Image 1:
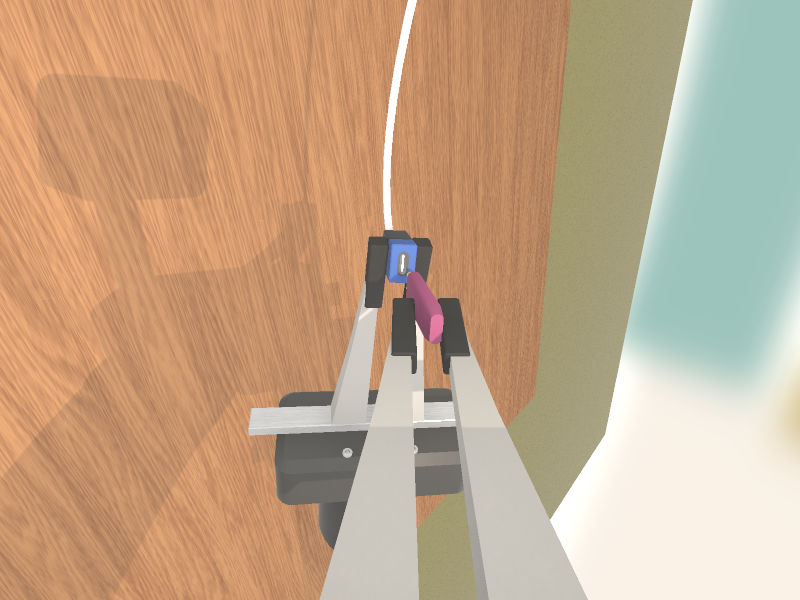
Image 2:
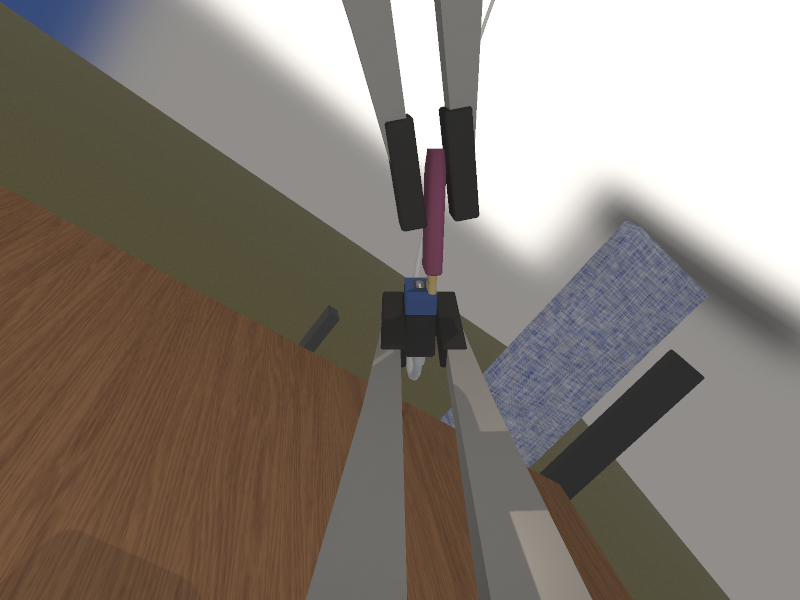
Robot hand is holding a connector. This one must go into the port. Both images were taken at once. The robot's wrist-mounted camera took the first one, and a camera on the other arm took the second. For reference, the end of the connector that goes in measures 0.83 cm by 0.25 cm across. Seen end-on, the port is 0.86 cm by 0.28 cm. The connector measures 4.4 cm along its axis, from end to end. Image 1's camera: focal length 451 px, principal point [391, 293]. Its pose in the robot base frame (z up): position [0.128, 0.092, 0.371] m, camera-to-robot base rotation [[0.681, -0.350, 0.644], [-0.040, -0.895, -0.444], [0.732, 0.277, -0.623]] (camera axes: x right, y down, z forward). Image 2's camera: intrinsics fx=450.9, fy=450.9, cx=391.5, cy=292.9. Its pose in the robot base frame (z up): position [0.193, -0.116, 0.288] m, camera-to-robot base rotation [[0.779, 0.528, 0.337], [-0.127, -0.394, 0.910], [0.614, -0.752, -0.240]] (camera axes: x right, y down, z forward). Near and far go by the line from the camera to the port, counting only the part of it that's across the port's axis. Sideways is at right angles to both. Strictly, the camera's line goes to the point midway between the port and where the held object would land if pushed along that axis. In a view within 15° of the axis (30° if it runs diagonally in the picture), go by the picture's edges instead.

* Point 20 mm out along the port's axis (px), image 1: [413, 281]
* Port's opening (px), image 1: [403, 264]
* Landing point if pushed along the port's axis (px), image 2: [431, 291]
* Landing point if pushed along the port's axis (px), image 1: [409, 281]
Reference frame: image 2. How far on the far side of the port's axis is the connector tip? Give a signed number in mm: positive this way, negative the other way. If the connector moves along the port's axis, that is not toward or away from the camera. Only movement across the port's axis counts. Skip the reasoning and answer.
-6.8
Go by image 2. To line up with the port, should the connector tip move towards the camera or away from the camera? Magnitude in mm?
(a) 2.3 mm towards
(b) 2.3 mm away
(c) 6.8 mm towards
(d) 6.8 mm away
d
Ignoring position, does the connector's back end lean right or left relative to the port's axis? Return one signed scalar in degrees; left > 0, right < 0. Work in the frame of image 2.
0
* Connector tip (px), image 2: [431, 290]
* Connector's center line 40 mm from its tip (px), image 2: [435, 162]
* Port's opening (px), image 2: [420, 284]
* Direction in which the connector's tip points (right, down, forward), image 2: [0.00, 0.94, 0.34]
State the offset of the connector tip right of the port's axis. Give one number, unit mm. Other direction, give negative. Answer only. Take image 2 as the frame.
3.7
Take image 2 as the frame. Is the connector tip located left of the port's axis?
No
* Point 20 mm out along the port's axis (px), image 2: [421, 225]
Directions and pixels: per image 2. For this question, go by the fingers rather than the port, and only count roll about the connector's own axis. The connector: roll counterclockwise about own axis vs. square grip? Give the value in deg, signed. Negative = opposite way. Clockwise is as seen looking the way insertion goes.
-2
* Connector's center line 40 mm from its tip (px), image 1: [433, 324]
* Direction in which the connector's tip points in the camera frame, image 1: [-0.16, -0.37, 0.91]
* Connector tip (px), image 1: [409, 281]
